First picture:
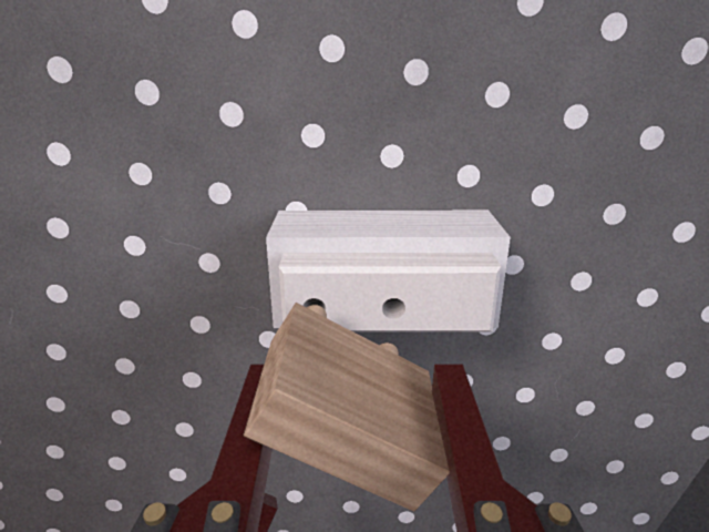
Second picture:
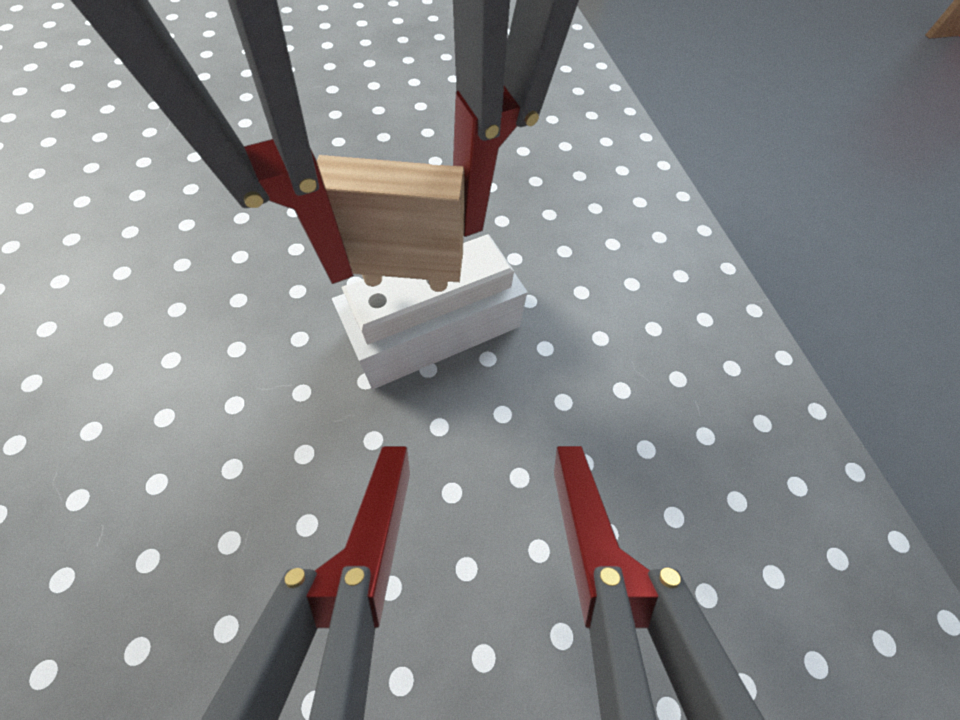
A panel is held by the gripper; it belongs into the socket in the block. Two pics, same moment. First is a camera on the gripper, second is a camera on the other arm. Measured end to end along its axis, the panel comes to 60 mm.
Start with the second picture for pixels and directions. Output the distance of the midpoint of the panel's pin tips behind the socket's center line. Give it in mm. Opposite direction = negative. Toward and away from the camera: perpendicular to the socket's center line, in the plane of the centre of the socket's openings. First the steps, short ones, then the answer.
The second picture: leading end at [406, 282], socket at [406, 289]
The first picture: leading end at [351, 333], socket at [353, 308]
Let g be the gap along the axis, d the offset away from the second picture's camera, and s the offset to the right in the second picture
s ≈ 0.3 mm
In the second picture it looks 3.2 mm out along the axis: 0.61 g + 0.79 d = 3.2
In the first picture it looks 9.3 mm out along the axis: 0.48 g - 0.85 d + 0.22 s = 9.3
Solving: g = 11.2 mm, d = -4.6 mm
So: -4.6

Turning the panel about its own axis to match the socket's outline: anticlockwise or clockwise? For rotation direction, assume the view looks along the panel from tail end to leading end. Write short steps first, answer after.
Across its leading end, its midline runs from [364, 279] to [447, 286]
Matched to the socket, that would run from [366, 297] to [443, 269]
So it's rolled about 31° clockwise
So: anticlockwise

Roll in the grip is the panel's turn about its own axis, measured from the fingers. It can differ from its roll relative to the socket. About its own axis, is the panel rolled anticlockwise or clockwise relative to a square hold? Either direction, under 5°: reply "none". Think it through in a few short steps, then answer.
Across its leading end, its midline runs from [364, 279] to [447, 286]
Square in the fingers, that would run from [366, 297] to [443, 269]
So it's rolled about 31° clockwise
So: clockwise

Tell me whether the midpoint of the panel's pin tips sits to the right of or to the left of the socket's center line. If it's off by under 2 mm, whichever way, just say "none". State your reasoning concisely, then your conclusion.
Leading end at [406, 282], socket at [406, 289]
Gap along the axis ≈ 11.2 mm
Pushed straight in, it lands at [408, 297]
Its miss has a component of 0.5 px to the right
Scale that way ≈ 2.02 px/mm
Offset = 0.5 / 2.02 = 0.2 mm
So: none
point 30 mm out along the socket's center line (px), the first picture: [353, 352]
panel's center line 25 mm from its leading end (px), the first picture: [350, 374]
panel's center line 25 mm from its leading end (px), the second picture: [399, 245]
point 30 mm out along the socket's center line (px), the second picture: [399, 247]
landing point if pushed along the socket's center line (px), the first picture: [351, 318]

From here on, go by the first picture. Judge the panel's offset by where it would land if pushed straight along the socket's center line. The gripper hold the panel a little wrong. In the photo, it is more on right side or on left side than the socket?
Left side

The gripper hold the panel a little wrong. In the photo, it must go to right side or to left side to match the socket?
Right side

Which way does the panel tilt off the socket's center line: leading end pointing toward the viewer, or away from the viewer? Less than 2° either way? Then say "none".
none
